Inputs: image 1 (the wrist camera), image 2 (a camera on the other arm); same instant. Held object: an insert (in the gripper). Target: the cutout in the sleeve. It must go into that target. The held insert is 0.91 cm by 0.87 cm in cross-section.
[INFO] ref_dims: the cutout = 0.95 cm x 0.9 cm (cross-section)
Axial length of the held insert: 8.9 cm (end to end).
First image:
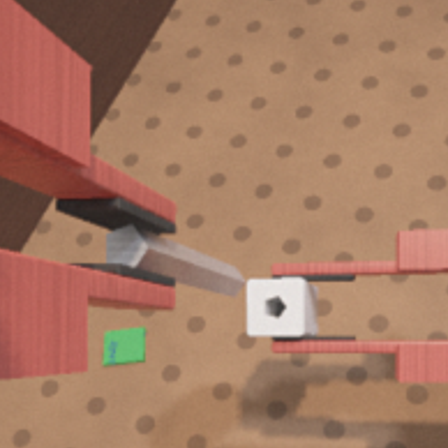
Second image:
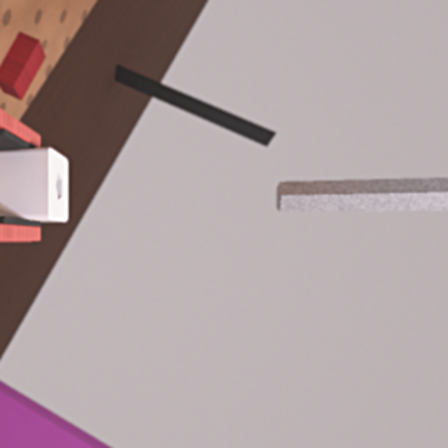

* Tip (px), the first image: (230, 282)
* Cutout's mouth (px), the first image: (275, 307)
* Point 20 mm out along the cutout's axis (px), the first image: (265, 304)
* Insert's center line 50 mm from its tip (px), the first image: (183, 267)
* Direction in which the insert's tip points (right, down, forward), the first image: [0.23, -0.01, 0.97]
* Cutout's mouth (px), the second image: (59, 186)
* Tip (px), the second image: (278, 197)
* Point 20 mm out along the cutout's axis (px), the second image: (119, 185)
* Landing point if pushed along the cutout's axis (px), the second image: (60, 201)
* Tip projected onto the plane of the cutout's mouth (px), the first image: (270, 295)
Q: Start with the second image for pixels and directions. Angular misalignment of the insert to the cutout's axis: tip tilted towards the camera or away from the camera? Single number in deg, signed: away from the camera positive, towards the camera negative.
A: 0
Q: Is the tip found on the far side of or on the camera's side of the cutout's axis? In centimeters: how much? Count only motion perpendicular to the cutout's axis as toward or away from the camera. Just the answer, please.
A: Far side, 0.1 cm
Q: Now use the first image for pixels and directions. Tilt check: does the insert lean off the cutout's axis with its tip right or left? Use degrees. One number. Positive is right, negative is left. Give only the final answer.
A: 0
